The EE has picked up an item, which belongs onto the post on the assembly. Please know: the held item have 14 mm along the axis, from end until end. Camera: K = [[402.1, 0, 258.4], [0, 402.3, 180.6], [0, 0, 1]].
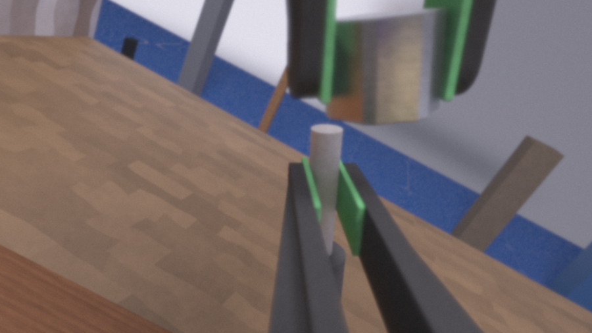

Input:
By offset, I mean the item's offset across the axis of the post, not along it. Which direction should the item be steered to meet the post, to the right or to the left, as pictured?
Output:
It should be steered to the left.

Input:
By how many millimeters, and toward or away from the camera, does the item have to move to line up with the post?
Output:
23.5 mm away from the camera.

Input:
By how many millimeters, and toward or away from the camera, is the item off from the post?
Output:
23.5 mm toward the camera.

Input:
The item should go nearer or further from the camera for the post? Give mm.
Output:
Further, 23.5 mm.

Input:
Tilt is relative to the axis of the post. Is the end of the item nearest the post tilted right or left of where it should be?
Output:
right

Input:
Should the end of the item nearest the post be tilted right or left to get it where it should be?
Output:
left
